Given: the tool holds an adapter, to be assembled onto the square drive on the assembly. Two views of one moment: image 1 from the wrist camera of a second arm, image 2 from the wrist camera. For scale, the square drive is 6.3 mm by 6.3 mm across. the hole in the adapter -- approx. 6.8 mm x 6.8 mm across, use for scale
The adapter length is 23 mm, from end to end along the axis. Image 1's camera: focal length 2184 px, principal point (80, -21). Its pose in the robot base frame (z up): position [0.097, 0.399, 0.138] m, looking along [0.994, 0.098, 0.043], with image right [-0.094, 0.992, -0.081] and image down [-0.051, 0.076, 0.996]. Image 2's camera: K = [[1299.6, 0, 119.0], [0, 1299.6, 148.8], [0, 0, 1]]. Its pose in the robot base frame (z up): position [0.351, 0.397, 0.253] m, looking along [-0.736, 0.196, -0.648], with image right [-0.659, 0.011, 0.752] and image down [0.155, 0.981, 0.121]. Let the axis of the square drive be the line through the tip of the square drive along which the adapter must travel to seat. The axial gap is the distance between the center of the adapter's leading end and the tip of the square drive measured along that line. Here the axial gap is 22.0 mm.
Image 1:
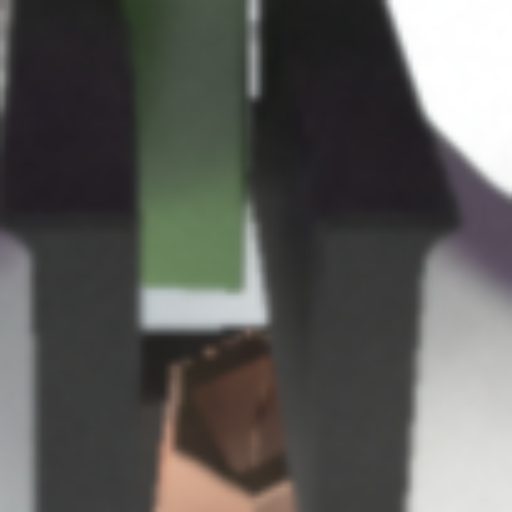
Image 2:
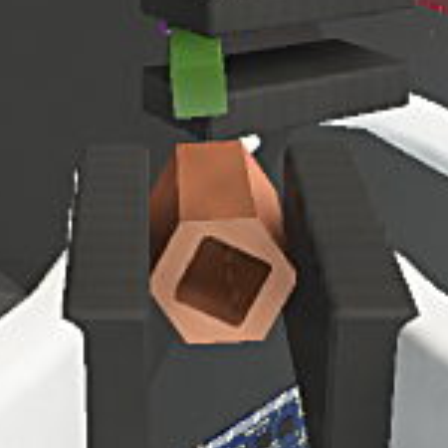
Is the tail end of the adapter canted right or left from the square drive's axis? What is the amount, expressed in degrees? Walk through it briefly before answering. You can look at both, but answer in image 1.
Leading end at (255, 412)
10 mm back along its center line: (243, 474)
If it were straight, that would be at (254, 475)
The difference has a component of 11.1 px left
At about 13.73 px/mm, that's 11.1 / 13.73 = 0.8 mm
Its tail end leans asin(0.8 / 10) = 5° that way, so its leading end points right
Answer: 5 degrees left
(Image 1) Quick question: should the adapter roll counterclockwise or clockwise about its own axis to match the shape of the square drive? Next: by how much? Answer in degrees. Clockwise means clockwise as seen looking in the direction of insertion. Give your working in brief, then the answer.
Across its leading end, its midline runs from (176, 449) to (332, 377)
Matched to the square drive, that would run from (165, 403) to (344, 422)
So it's rolled about 32° clockwise
Answer: 32 degrees counterclockwise
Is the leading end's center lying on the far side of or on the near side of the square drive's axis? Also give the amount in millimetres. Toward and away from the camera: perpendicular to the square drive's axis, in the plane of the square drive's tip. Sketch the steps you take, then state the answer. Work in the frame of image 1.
Image 1: leading end at (255, 412), square drive at (196, 245)
Image 2: leading end at (211, 194), square drive at (199, 91)
Let g be the gap along the axis, d the offset away from image 1's camera, and s the offset to the right in image 1
s ≈ 3.7 mm
In image 1 it looks 11.5 mm out along the axis: 0.51 g - 0.86 d + 0.02 s = 11.5
In image 2 it looks 0.0 mm across the axis (right is positive): -1.0 d - 0.09 s = 0.0
Solving: g = 21.8 mm, d = -0.3 mm
Answer: 0.3 mm to the near side
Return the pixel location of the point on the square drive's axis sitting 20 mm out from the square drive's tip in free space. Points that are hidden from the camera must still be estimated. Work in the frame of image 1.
(201, 394)
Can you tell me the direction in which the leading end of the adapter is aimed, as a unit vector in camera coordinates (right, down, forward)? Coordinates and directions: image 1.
[0.02, -0.60, -0.80]
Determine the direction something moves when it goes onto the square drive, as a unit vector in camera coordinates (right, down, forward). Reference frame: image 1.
[-0.06, -0.61, -0.79]
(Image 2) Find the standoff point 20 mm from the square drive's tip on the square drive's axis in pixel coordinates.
(206, 154)
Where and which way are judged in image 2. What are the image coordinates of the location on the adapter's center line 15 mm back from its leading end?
(218, 246)
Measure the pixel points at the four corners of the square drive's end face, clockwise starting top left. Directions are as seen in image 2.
(170, 68), (223, 63), (228, 113), (175, 118)
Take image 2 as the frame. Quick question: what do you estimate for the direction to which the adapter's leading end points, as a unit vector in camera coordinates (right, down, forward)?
[0.03, -0.29, 0.96]
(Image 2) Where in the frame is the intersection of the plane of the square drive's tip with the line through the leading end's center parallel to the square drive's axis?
(202, 120)
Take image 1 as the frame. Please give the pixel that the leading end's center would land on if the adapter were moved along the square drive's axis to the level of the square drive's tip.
(257, 250)
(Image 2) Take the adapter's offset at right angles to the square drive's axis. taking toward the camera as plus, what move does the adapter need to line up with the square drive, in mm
+3.7 mm
